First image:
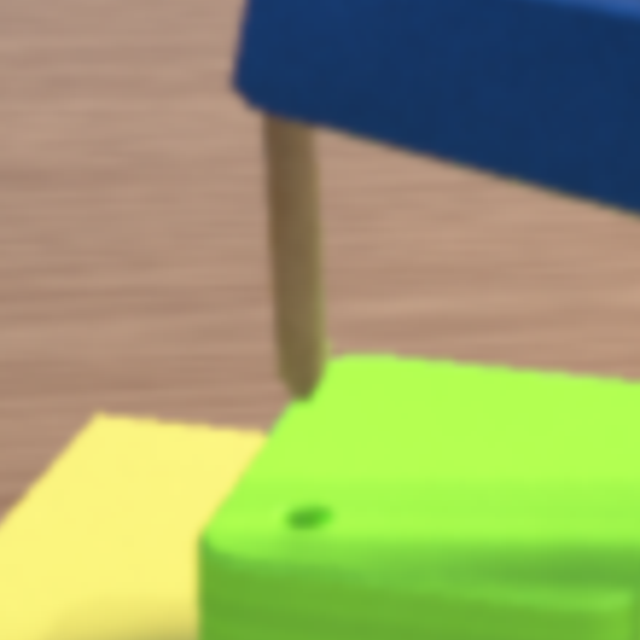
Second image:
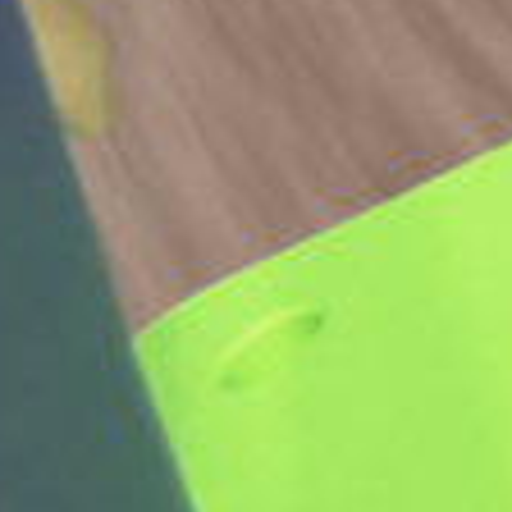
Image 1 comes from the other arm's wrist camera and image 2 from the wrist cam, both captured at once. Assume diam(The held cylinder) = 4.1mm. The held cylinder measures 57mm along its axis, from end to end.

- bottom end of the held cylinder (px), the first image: (304, 402)
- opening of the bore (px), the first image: (305, 516)
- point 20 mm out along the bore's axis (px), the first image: (304, 274)
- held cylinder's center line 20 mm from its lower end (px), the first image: (290, 145)
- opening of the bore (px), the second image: (267, 346)
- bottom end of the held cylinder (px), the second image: (93, 128)
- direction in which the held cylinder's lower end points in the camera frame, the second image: [0.57, 0.82, 0.06]
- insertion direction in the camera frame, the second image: [0.57, 0.82, 0.11]
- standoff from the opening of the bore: 10 mm
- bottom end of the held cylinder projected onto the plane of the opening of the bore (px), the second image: (251, 355)
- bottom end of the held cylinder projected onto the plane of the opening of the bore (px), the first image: (304, 519)

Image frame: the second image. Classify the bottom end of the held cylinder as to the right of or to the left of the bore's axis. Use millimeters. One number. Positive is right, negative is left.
-1

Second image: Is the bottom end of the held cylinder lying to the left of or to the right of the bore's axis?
left

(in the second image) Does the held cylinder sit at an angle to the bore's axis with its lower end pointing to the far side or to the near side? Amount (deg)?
near side, 3°
